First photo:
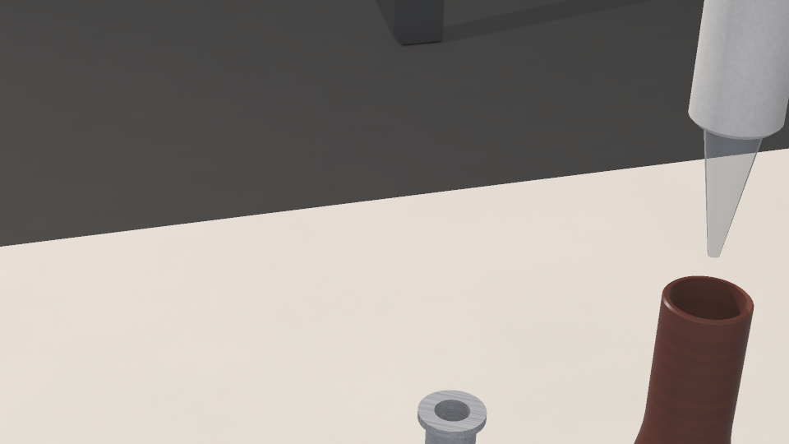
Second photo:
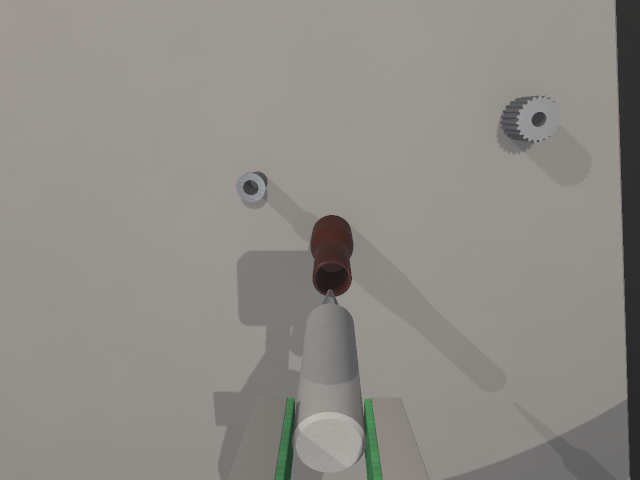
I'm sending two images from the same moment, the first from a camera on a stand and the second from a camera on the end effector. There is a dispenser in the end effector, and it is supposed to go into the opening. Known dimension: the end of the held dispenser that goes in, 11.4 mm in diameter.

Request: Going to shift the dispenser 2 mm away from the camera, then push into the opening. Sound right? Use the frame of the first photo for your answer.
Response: Yes. It's already straight, so go ahead.
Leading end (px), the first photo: (713, 254)
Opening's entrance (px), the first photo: (708, 298)
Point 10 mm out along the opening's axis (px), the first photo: (715, 254)
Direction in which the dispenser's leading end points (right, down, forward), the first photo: [-0.03, 0.87, 0.49]
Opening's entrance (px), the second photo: (332, 279)
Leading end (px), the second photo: (330, 291)
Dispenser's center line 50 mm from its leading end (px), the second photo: (329, 357)
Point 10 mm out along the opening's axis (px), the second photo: (332, 288)
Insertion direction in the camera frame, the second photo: [0.00, -0.29, 0.96]
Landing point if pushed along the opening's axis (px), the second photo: (330, 281)
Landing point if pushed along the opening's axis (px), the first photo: (705, 302)
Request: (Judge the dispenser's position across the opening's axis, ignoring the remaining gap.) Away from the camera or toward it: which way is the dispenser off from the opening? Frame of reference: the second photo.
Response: away
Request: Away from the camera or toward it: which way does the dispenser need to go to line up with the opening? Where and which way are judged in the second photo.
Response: toward
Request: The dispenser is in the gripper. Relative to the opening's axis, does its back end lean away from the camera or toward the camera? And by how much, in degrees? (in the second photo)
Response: 0°
